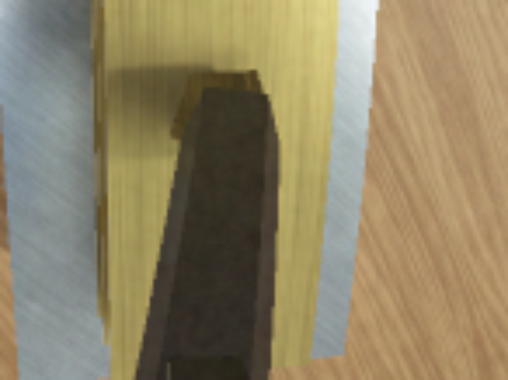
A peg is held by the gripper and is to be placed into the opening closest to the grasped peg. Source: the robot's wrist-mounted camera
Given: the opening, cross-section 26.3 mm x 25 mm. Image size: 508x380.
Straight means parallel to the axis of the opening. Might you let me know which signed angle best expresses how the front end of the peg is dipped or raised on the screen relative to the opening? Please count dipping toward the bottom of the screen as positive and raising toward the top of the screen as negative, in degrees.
-12°

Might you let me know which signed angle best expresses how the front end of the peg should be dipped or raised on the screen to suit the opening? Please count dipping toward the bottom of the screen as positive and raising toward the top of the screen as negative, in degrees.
+12°

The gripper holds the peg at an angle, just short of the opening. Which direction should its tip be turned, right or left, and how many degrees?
Left, 16 degrees
